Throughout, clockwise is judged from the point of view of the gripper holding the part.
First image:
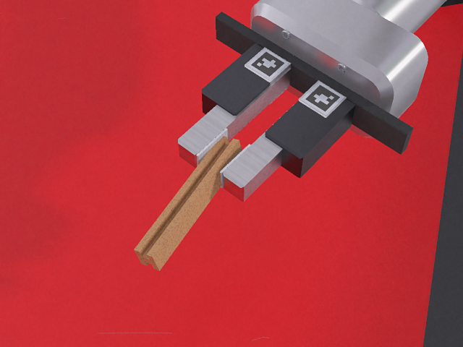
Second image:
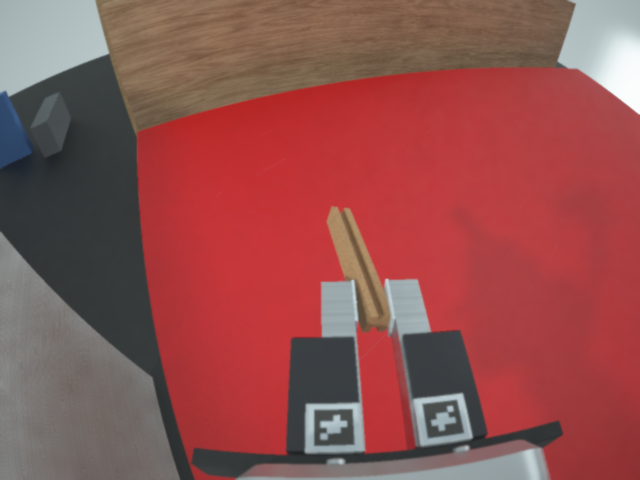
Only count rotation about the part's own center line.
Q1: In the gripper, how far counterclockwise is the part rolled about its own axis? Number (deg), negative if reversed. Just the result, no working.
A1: -16
